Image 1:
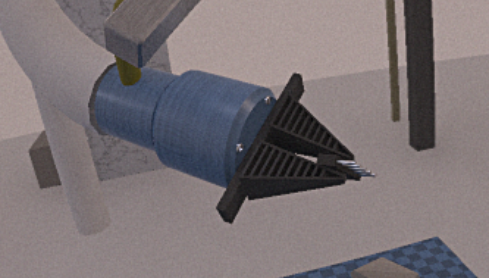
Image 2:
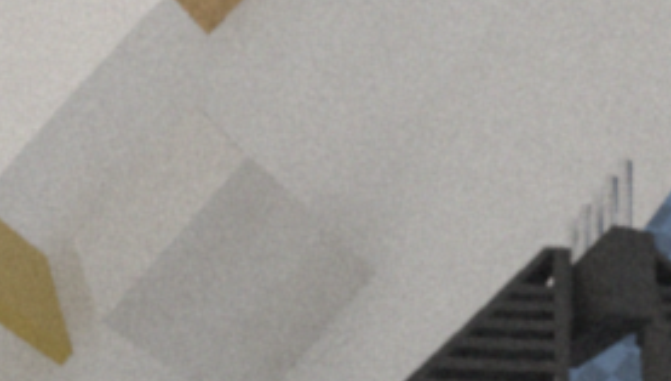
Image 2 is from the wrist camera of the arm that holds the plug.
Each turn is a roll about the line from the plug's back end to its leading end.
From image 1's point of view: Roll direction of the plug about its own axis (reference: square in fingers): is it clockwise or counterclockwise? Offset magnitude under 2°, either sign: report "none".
counterclockwise
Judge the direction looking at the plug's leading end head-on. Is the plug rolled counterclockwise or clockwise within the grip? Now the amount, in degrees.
18° counterclockwise
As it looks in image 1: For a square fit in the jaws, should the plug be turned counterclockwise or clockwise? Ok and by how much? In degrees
18° clockwise
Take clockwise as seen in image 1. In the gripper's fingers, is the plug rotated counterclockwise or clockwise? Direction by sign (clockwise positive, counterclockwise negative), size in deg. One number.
-18
